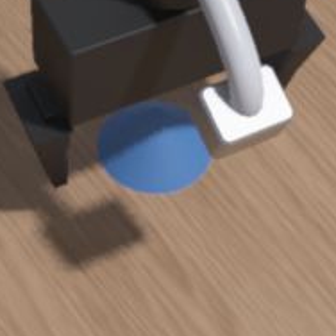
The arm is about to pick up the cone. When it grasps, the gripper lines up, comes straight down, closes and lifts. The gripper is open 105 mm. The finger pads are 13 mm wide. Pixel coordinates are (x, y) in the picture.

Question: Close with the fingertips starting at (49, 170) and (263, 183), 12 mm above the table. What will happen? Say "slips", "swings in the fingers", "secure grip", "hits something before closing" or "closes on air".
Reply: closes on air
